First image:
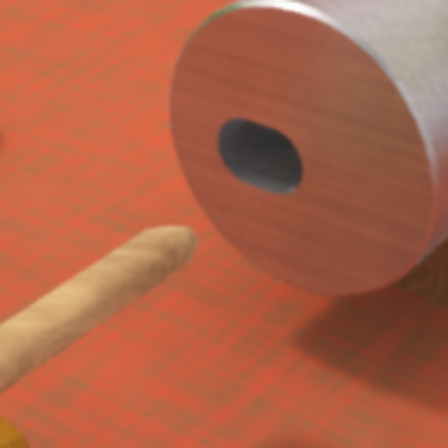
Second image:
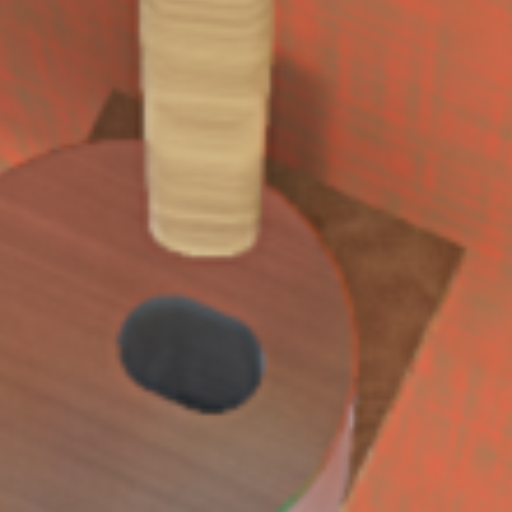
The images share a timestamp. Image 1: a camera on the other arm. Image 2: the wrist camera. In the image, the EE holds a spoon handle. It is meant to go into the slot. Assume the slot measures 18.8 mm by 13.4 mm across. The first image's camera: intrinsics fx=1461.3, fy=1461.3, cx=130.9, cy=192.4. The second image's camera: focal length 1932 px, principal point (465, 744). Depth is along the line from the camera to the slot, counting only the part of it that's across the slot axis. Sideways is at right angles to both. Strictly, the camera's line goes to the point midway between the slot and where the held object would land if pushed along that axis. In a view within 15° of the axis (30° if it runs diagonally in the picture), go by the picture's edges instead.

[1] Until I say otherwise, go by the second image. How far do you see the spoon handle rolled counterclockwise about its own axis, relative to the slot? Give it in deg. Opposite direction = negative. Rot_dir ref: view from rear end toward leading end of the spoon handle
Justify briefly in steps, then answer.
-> Across its leading end, its midline runs from (172, 236) to (235, 241)
Matched to the slot, that would run from (175, 225) to (232, 252)
So it's rolled about 22° counterclockwise
Final answer: 22
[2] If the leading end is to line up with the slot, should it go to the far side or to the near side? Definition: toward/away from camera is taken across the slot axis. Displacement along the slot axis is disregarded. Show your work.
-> The second image: leading end at (203, 239), slot at (191, 354)
The first image: leading end at (182, 236), slot at (259, 156)
Let g be the gap along the axis, d the offset away from the second image's camera, and s the offset to the right in the second image
s ≈ 3.0 mm
In the second image it looks 12.6 mm out along the axis: 0.37 g + 0.93 d - 0.02 s = 12.6
In the first image it looks 18.7 mm out along the axis: 0.7 g + 0.16 d + 0.69 s = 18.7
Solving: g = 22.7 mm, d = 4.6 mm
Final answer: near side
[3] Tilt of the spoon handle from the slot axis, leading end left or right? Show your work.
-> Leading end at (203, 239)
30 mm back along its center line: (205, 108)
If it were straight, that would be at (190, 107)
The difference has a component of 14.7 px right
At about 10.15 px/mm, that's 14.7 / 10.15 = 1.4 mm
Its rear end leans asin(1.4 / 30) = 3° that way, so its leading end points left
Final answer: left
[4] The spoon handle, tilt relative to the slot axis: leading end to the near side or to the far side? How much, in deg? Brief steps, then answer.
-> If it were straight, the spoon handle would be seen about 25° from end-on
It's seen about 25° from end-on
Its rear end leans 25 - 25 = 0°
Final answer: 0 degrees
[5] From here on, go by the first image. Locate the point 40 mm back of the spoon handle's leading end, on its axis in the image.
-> (15, 349)
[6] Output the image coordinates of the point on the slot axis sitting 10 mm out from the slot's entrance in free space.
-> (226, 179)
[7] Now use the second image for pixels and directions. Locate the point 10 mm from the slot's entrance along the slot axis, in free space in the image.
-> (187, 322)
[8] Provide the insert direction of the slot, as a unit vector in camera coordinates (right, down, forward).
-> [-0.09, 0.18, 0.98]
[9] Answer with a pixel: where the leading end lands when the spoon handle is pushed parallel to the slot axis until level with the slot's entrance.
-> (211, 317)
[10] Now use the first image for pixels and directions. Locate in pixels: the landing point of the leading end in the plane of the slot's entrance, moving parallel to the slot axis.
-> (258, 182)
